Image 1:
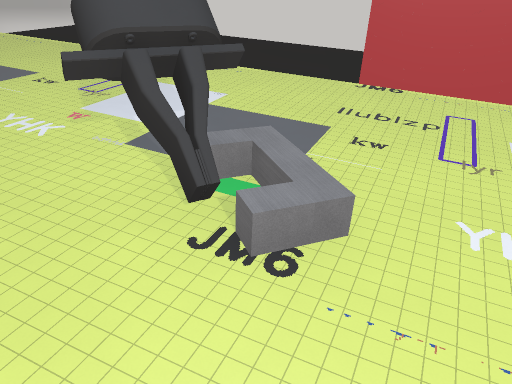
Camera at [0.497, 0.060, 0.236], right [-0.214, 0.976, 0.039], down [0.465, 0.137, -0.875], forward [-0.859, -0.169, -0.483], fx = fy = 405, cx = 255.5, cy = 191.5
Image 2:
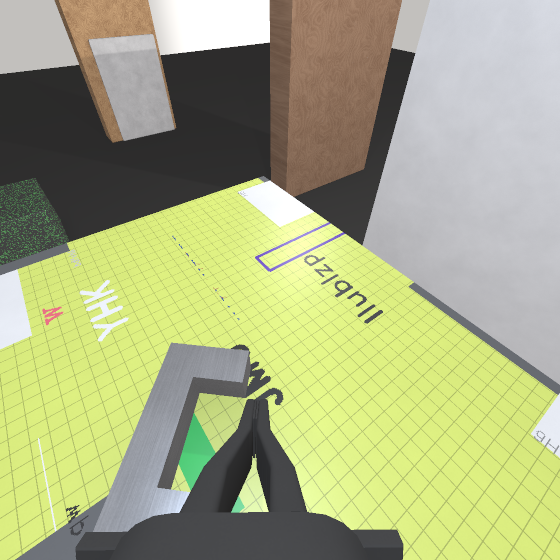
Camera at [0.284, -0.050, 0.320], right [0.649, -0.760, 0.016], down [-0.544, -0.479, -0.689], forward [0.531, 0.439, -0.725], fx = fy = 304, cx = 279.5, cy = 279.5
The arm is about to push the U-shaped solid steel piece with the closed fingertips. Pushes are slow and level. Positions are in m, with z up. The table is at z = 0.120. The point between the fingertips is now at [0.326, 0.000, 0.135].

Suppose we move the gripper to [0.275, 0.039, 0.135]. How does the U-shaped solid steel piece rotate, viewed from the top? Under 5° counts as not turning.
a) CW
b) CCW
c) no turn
c

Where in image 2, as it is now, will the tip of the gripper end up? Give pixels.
[142, 441]

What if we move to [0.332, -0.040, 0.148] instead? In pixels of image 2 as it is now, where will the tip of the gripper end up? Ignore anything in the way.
[320, 452]

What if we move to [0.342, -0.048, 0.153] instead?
[347, 444]

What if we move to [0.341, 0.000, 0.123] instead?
[273, 406]
